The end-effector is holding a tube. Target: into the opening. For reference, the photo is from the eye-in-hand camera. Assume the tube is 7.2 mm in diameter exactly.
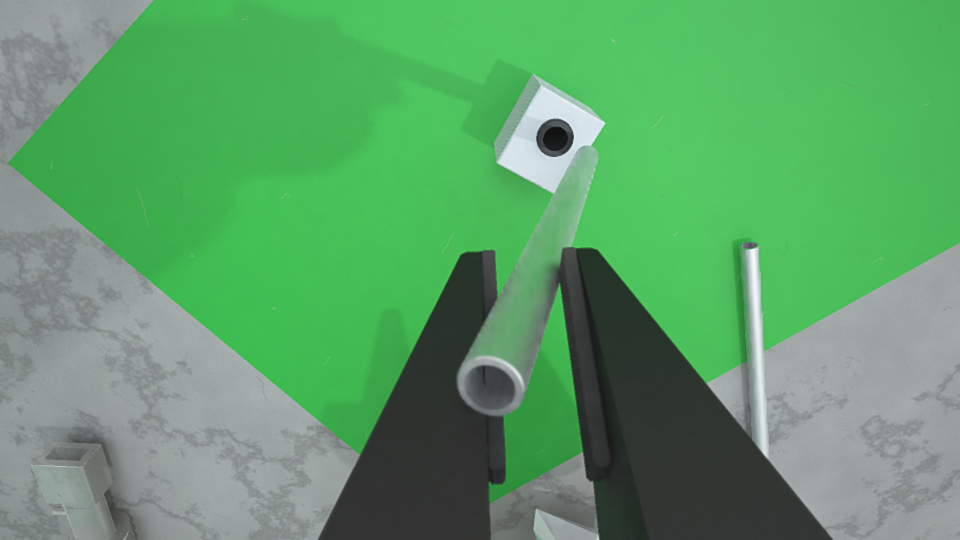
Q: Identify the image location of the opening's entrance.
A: [555, 138]
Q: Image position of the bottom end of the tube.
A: [586, 157]
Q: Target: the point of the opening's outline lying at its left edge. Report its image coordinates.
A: [543, 138]
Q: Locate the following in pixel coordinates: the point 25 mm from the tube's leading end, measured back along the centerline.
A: [579, 174]
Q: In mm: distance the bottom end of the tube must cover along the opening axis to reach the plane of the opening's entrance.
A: 10.0 mm
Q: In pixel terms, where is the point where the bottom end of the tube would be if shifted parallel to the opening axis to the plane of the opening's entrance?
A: [581, 149]
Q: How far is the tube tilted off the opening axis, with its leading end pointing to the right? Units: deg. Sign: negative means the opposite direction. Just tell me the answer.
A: 15.1
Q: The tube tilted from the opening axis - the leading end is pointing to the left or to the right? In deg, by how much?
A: 15.1° right
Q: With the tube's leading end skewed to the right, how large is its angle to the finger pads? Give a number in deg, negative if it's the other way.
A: 15.0
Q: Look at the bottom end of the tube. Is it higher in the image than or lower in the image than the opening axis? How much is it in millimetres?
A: 3.3 mm lower
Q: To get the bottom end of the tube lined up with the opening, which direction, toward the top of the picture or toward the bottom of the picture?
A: Up
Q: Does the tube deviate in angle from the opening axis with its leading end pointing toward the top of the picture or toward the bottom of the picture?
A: Down
